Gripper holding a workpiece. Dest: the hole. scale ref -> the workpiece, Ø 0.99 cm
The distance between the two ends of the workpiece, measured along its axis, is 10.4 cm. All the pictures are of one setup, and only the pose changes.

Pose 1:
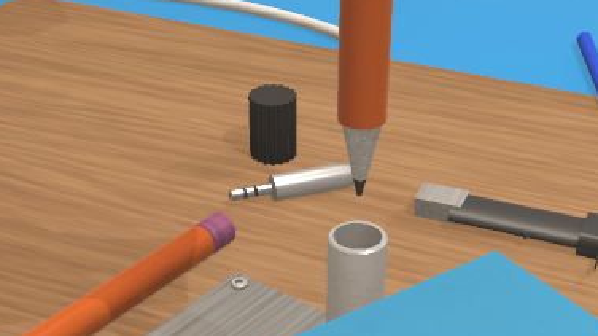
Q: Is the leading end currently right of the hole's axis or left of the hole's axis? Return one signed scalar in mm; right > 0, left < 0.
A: 0.0
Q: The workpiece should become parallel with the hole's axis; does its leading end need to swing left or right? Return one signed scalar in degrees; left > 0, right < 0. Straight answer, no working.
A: 0.0

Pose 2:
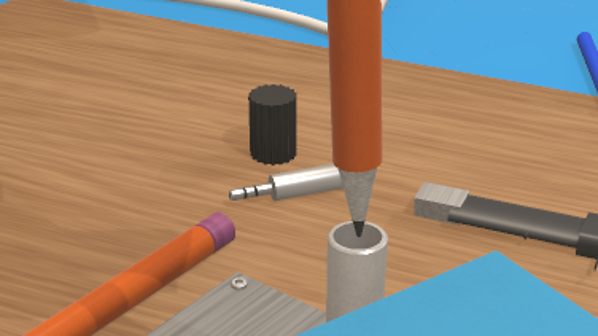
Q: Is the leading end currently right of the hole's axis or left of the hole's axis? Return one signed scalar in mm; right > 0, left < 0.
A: 0.3
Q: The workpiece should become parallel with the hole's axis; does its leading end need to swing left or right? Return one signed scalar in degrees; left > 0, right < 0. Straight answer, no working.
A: 2.9

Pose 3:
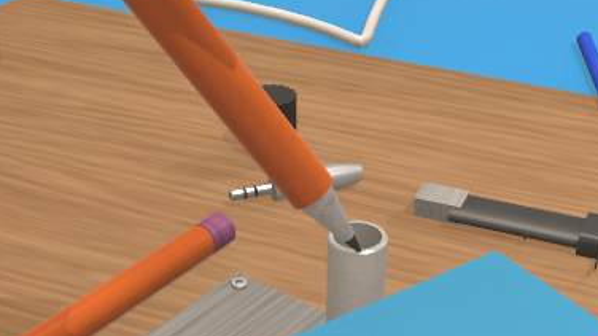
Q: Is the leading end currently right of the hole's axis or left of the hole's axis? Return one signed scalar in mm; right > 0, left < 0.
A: 0.5
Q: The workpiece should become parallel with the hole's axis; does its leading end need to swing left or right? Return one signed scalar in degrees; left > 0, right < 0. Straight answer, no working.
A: 34.7

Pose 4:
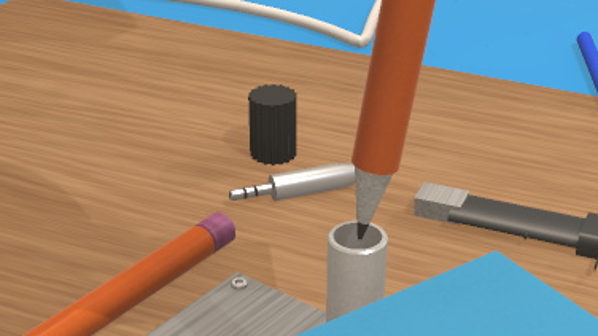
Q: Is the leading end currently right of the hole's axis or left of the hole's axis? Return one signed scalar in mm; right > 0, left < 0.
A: 0.5
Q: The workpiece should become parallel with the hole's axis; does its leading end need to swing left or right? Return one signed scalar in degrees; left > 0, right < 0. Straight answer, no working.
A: -8.2

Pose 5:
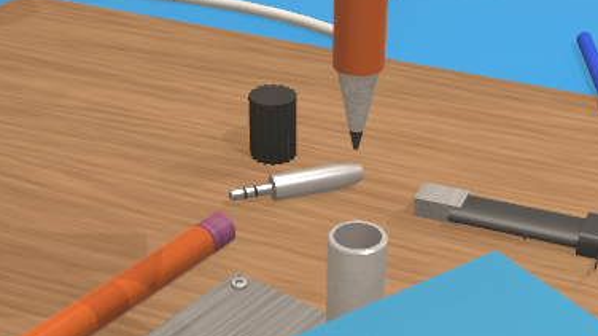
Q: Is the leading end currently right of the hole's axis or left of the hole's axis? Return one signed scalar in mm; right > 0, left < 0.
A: -1.0
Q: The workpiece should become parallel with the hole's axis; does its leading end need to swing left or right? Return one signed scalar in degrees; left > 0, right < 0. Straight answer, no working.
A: 0.0

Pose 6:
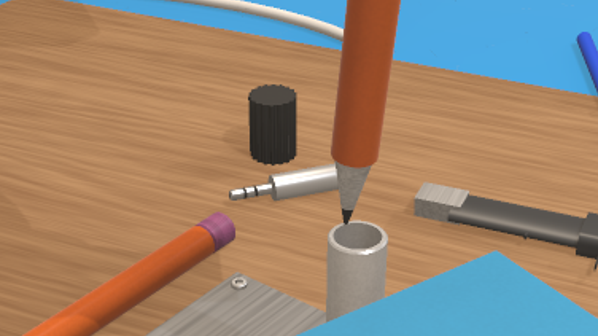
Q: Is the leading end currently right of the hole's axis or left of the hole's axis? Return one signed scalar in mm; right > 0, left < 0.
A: -2.6
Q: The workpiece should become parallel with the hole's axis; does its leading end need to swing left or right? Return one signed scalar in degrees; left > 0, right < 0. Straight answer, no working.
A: -4.5

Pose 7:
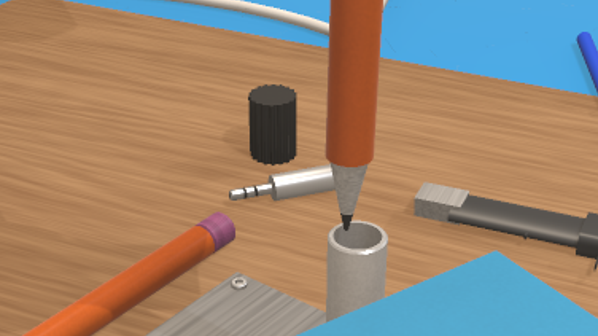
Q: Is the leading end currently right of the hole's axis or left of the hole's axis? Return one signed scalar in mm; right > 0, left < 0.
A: -2.5
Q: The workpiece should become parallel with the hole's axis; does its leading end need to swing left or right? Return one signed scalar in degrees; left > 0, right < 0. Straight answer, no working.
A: -0.8

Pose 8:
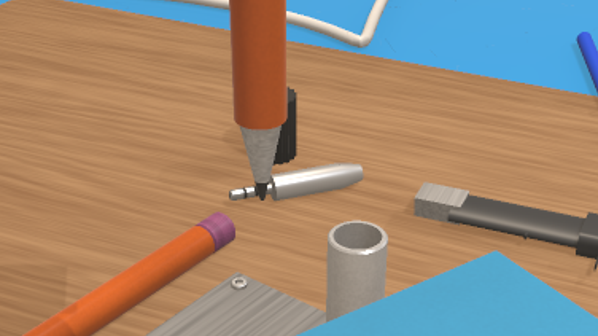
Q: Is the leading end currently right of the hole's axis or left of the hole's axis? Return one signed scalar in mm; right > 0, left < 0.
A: -19.5
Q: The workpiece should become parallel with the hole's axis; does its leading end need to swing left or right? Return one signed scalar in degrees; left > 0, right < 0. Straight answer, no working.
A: 0.0
